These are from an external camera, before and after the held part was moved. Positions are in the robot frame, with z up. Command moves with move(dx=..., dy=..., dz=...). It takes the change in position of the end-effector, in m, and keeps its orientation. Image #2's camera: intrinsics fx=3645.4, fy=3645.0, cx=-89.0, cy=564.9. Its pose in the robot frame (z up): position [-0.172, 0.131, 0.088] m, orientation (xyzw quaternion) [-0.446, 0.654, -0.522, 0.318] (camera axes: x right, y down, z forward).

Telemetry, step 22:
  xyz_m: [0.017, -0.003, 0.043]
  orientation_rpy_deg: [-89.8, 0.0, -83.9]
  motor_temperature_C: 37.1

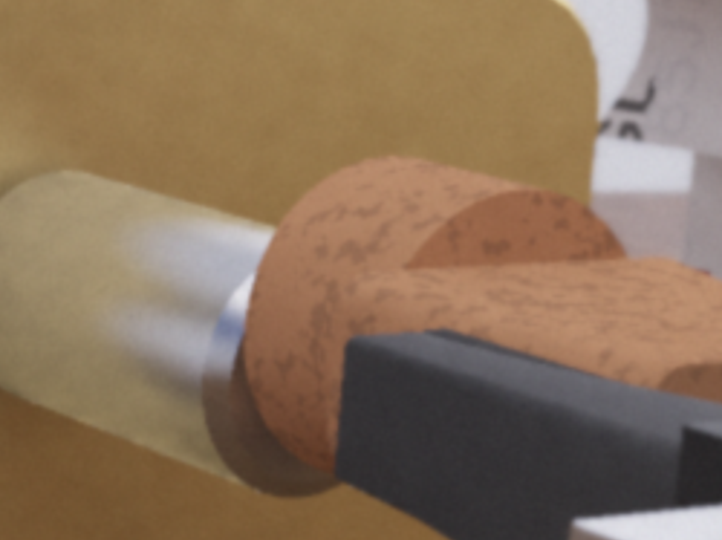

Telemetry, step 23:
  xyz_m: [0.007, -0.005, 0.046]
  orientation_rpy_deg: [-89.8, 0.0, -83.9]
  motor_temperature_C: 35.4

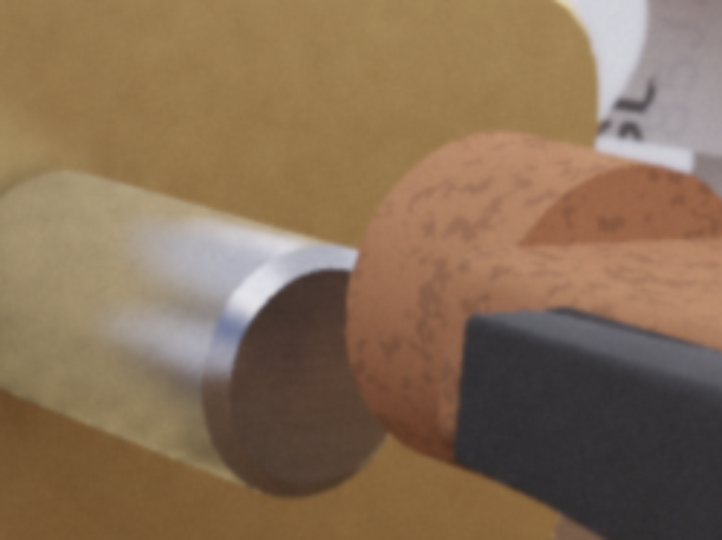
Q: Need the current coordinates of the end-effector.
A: [0.007, -0.005, 0.046]
